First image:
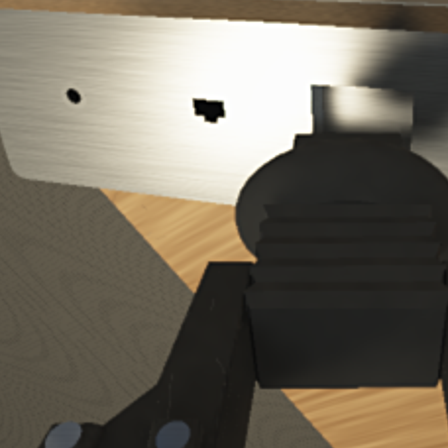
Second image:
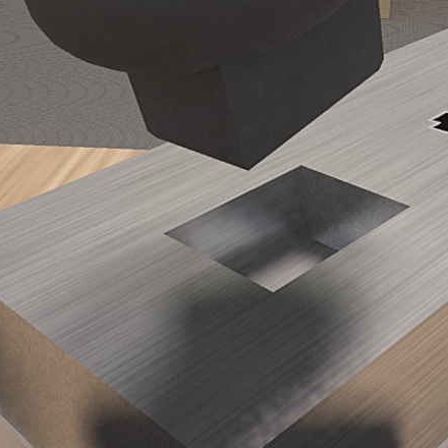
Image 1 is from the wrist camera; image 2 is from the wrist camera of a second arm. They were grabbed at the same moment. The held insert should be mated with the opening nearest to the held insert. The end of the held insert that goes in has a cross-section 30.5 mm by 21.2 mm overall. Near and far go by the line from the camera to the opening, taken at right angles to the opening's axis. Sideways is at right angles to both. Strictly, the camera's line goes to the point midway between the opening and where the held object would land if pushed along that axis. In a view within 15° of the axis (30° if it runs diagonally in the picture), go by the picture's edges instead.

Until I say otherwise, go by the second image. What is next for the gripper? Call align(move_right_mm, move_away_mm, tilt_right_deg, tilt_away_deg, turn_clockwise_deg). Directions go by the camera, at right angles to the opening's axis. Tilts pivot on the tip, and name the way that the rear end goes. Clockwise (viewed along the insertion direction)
align(3.5, -3.7, 11, 8, 0)
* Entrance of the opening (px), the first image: (360, 121)
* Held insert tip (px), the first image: (347, 162)
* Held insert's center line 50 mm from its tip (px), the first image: (347, 284)
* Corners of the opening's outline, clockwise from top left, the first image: (309, 83), (413, 91), (410, 159), (312, 149)
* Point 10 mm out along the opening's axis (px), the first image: (354, 135)
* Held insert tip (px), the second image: (267, 104)
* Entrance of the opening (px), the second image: (289, 219)
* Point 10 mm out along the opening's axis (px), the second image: (289, 162)
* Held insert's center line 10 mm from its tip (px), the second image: (253, 41)
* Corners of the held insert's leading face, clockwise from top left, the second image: (156, 137), (281, 50), (379, 70), (248, 171)
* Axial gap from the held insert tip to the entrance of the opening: 18 mm
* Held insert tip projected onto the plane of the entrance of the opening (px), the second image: (268, 208)
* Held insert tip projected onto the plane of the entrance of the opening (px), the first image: (359, 135)
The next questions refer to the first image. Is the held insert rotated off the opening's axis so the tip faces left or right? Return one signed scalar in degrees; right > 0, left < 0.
-13
